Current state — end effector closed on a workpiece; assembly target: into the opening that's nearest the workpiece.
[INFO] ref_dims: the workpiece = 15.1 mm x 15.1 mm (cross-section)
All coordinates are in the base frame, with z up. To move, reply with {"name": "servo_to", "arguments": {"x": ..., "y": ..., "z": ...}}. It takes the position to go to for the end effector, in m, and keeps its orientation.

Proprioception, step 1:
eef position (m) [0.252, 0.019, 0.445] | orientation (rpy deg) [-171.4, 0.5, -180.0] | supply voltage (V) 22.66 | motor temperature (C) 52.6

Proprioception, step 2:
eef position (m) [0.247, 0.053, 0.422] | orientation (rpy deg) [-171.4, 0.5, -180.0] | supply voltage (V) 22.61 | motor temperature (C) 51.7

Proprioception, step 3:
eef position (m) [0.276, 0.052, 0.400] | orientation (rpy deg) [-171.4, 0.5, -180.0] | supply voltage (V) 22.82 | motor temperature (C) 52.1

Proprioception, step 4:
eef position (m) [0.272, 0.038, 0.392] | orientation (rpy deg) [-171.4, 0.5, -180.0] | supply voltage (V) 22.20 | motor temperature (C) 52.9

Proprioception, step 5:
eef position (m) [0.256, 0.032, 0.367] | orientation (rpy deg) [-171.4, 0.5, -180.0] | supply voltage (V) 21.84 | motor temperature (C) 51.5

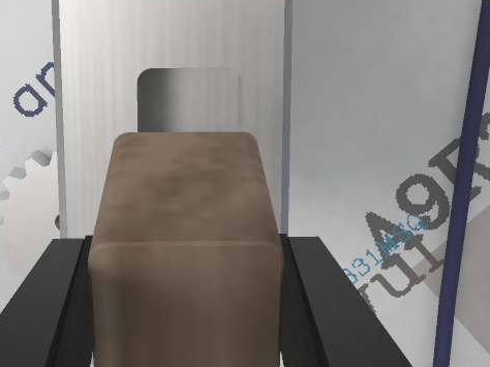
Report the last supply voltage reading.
21.84 V
